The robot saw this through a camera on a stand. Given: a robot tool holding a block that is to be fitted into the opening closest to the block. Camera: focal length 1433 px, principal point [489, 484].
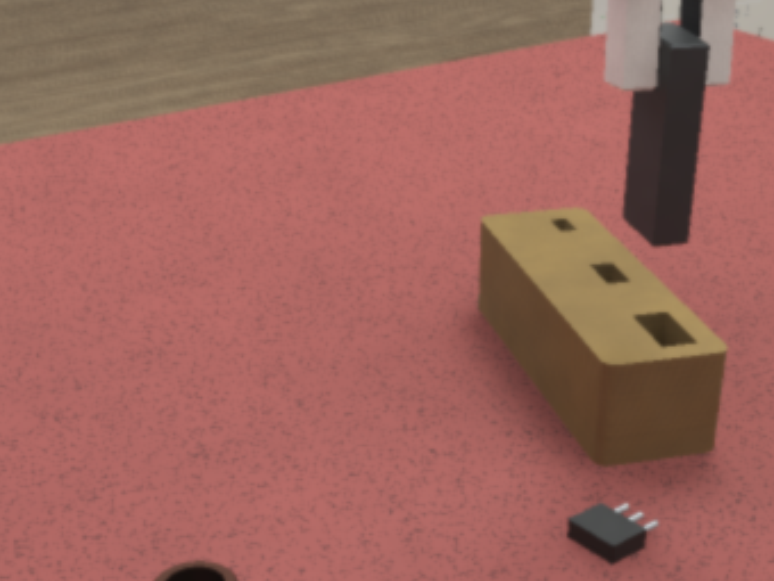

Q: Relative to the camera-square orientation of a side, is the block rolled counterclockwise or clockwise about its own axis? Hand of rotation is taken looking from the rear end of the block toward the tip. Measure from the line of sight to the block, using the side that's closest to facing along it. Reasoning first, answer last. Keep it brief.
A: Across its tip, its midline runs from [638, 233] to [669, 230]
Square to the camera, that would run from [637, 230] to [671, 233]
So it's rolled about 26° counterclockwise
So: Counterclockwise

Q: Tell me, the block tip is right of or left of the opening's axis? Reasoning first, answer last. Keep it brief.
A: Tip at [654, 232], opening at [664, 329]
Gap along the axis ≈ 46.9 mm
Pushed straight in, it lands at [644, 334]
Its miss has a component of 19.7 px left
Scale that way ≈ 2.32 px/mm
Offset = 19.7 / 2.32 = 8.5 mm
So: Left

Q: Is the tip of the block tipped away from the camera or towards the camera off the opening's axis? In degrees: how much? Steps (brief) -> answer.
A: If it were straight, the block would be seen about 69° from end-on
It's seen about 68° from end-on
Its rear end leans 69 - 68 = 1° towards the camera, so its tip points away from the camera
So: 1° away

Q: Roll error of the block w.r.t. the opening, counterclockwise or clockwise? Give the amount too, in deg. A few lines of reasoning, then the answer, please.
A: Across its tip, its midline runs from [638, 233] to [669, 230]
Matched to the opening, that would run from [638, 233] to [669, 230]
So it's rolled about 0°
So: 0°
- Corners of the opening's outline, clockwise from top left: [631, 315], [667, 311], [698, 343], [661, 347]
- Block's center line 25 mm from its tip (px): [660, 174]
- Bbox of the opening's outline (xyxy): [631, 311, 698, 347]
